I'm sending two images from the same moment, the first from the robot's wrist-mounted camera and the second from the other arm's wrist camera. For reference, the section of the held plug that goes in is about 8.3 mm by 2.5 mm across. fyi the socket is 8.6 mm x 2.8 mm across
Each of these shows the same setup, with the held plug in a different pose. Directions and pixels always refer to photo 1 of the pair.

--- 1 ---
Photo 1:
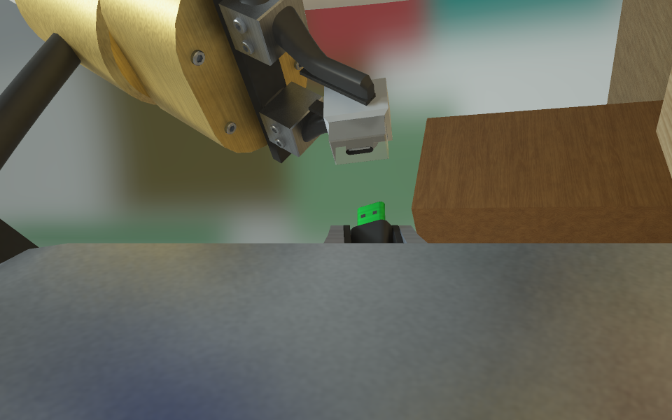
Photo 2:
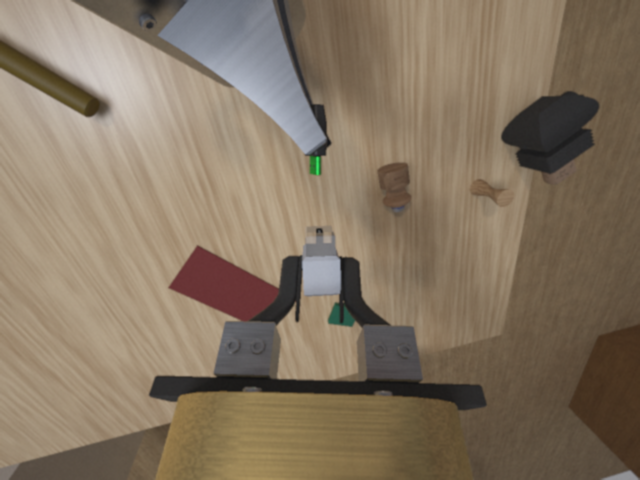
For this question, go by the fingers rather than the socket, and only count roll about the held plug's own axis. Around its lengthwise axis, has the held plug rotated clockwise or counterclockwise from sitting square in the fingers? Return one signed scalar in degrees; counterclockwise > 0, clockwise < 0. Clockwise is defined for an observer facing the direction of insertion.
32
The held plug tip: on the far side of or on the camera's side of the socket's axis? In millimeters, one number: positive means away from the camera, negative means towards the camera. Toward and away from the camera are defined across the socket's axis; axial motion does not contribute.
-1.3

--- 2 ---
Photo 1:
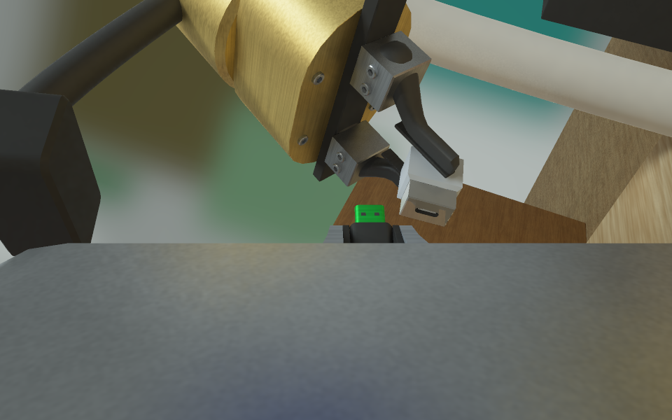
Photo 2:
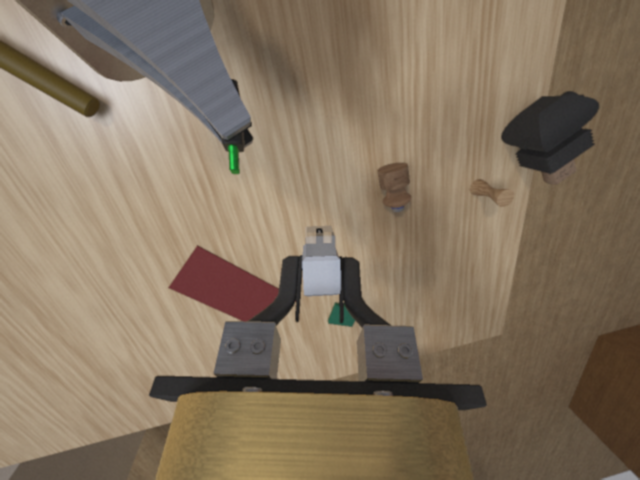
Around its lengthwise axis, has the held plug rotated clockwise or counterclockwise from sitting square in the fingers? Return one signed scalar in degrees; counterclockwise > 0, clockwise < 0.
0
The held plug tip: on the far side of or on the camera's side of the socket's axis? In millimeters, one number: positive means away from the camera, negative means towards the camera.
-29.4

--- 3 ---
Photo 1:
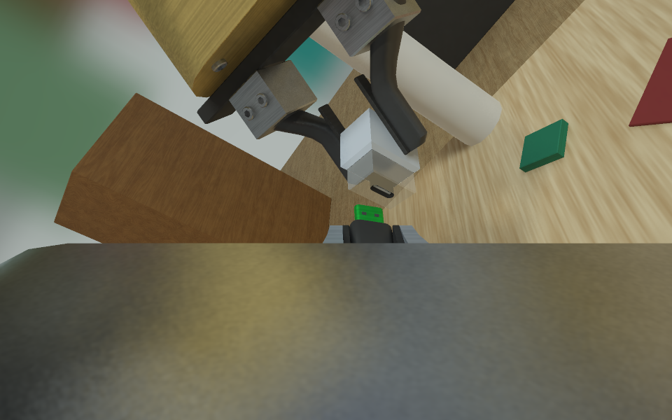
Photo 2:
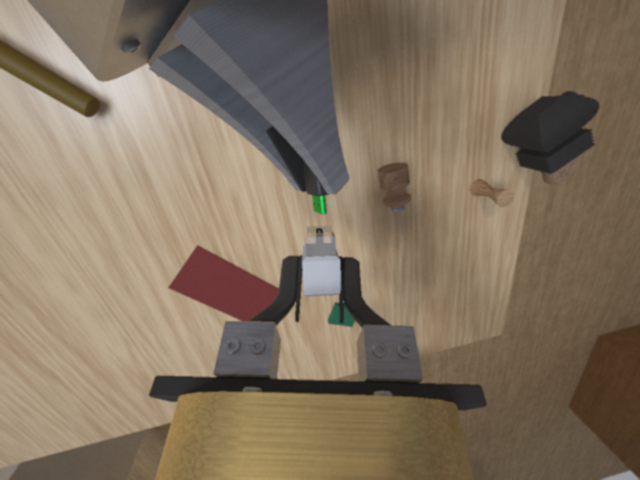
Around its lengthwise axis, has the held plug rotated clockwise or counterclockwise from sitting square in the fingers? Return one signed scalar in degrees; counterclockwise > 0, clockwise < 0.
-14
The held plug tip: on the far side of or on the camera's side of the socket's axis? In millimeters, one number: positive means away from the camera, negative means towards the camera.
-3.8

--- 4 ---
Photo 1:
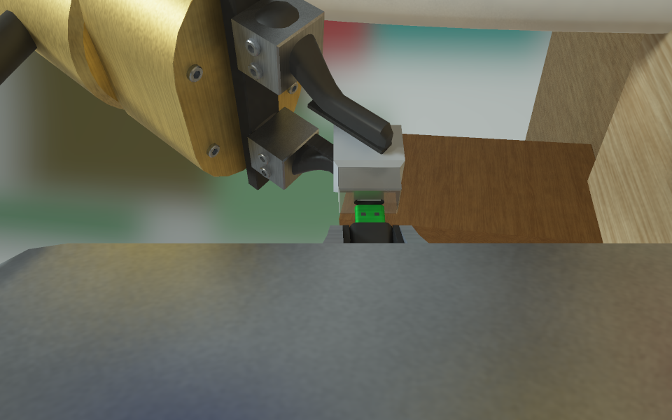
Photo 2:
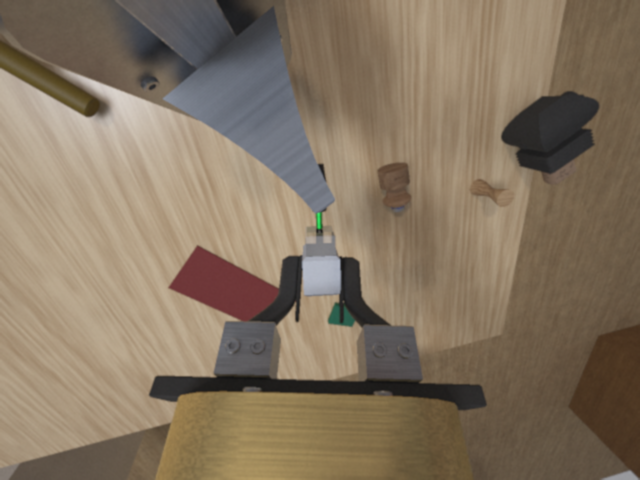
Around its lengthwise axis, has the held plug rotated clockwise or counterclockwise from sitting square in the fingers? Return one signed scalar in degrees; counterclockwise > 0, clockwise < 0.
0
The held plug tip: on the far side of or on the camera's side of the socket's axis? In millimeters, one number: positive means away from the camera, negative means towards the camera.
0.0

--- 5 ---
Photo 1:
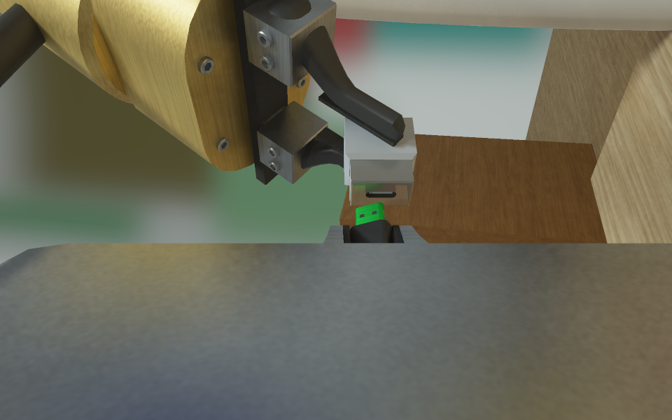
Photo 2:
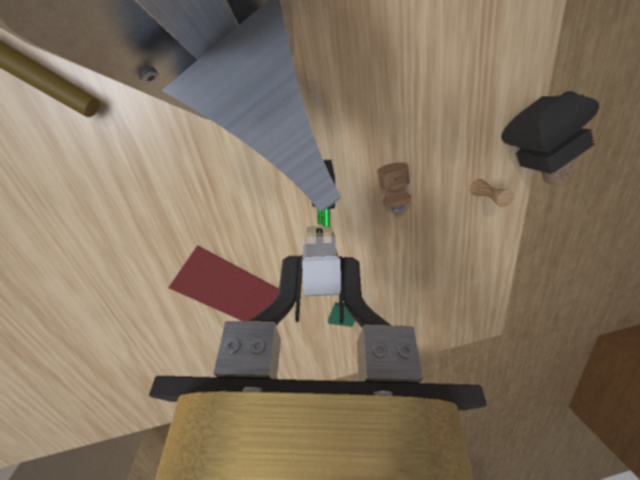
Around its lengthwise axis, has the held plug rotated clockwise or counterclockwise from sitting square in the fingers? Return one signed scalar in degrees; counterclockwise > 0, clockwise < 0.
25
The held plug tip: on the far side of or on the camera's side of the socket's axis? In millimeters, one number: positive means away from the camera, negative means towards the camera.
1.3

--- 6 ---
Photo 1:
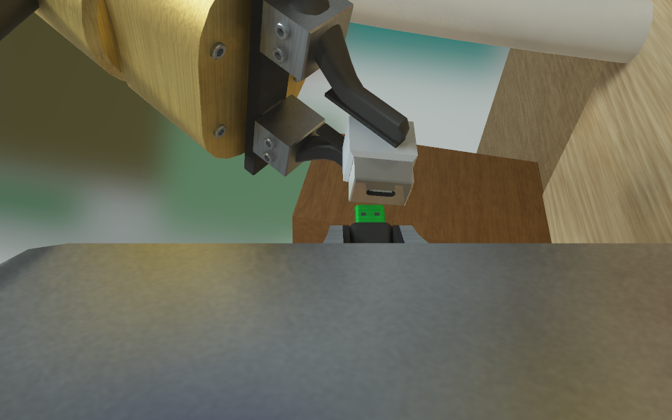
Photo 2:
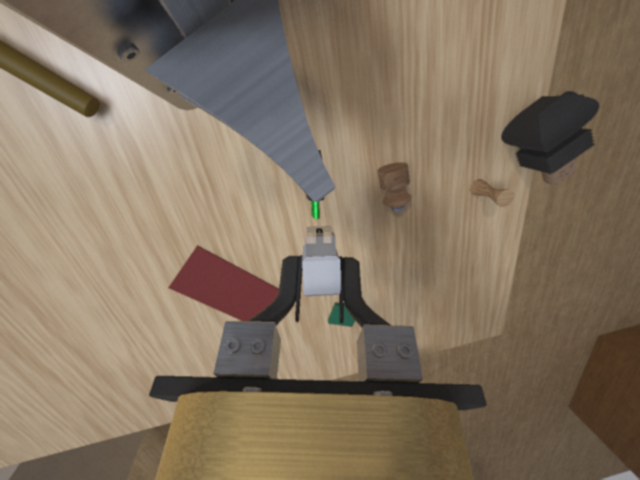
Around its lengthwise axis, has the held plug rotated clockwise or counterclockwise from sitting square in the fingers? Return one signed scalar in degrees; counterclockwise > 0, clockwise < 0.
0
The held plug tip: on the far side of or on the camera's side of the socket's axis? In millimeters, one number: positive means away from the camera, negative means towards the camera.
-2.4
